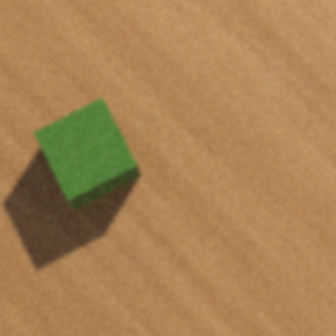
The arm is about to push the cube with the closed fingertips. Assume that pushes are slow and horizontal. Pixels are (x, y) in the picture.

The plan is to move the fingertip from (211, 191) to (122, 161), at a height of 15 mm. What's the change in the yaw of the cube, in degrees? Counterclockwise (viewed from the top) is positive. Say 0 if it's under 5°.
0
